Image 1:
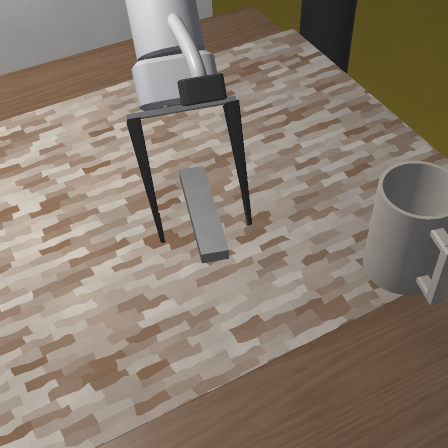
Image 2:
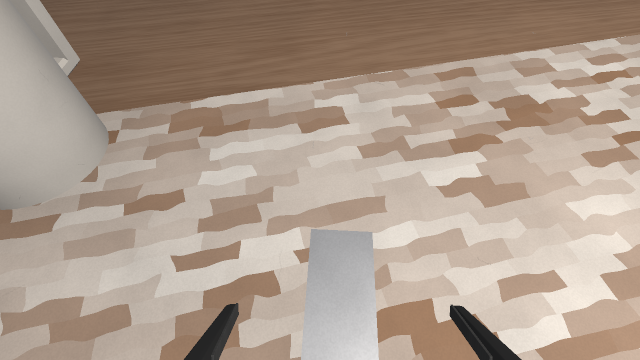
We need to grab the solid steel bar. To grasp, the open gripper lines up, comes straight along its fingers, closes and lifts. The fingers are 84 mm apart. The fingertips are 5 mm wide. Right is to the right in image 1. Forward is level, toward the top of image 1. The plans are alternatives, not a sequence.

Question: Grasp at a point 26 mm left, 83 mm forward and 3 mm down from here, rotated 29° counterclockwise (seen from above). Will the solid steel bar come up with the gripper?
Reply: No

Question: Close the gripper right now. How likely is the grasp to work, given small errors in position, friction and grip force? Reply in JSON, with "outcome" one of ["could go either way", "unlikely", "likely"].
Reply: {"outcome": "likely"}

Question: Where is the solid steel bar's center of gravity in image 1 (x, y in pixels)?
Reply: (202, 212)

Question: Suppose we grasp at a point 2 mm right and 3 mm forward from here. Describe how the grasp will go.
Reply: It's held firmly, and lifts cleanly.

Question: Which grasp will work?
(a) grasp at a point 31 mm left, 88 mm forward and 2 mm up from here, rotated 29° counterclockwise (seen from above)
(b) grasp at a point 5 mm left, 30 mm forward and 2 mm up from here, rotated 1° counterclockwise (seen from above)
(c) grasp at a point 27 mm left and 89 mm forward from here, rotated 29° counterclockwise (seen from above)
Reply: (b)

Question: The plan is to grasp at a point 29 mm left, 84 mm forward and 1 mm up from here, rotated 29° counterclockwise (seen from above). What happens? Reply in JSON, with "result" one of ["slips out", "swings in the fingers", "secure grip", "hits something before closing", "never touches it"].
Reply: {"result": "slips out"}

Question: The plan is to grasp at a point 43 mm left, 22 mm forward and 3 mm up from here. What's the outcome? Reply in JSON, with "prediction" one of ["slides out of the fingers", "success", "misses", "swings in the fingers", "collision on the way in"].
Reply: {"prediction": "collision on the way in"}

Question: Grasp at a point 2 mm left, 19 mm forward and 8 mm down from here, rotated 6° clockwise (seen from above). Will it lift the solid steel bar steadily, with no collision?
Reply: No

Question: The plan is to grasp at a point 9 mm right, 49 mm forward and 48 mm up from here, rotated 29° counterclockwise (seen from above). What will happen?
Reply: The fingers miss it, and close on air.

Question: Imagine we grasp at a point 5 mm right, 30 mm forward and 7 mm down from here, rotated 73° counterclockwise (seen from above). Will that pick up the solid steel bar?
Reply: No.
